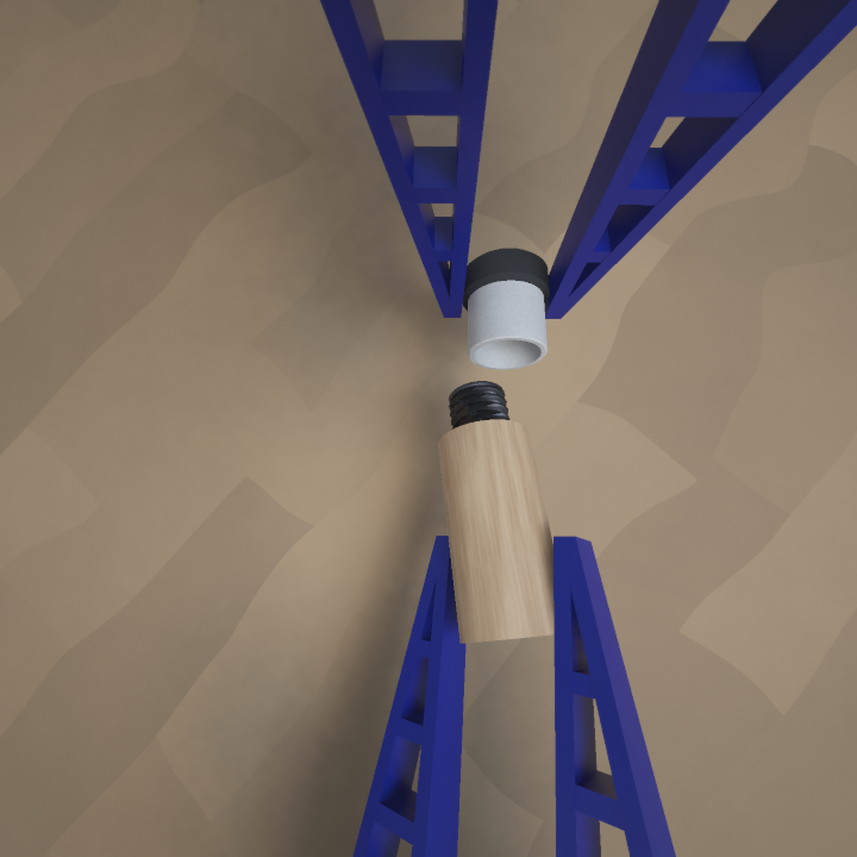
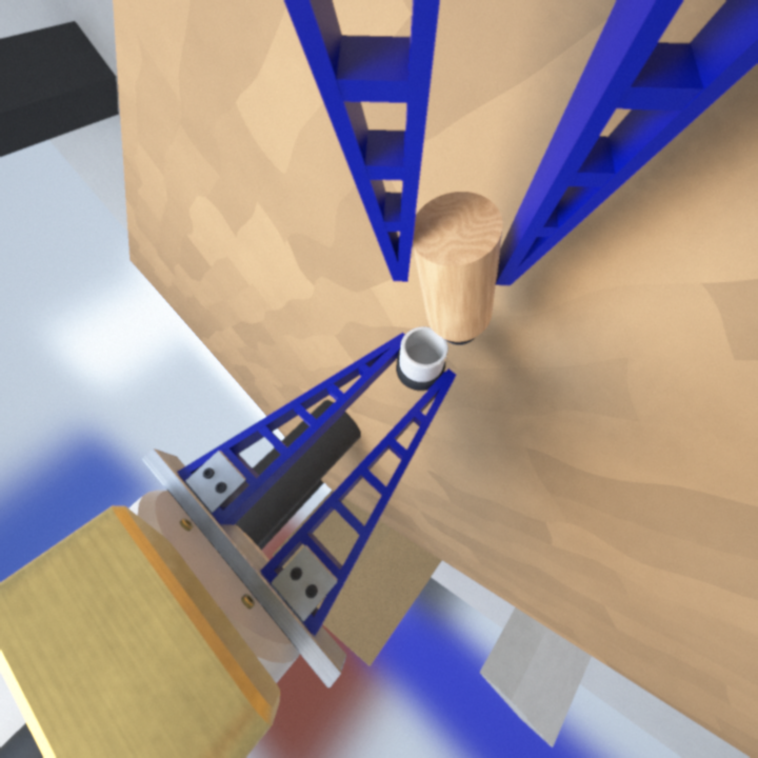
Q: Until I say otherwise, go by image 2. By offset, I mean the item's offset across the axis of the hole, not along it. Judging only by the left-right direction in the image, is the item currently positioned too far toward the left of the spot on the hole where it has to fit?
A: No

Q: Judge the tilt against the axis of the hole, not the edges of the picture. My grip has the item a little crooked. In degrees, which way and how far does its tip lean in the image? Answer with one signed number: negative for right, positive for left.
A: -10°

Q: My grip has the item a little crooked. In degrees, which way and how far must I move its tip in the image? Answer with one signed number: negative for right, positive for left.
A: 10°

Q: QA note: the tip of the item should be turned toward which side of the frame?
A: Left

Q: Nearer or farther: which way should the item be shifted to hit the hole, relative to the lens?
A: Nearer

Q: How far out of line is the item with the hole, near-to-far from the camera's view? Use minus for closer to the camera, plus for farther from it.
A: +9.1 mm

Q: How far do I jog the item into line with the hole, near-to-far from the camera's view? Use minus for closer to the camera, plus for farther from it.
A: -9.1 mm

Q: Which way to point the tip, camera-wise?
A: Toward the camera.

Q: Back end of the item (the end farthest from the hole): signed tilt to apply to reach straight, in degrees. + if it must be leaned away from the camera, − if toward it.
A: 8°
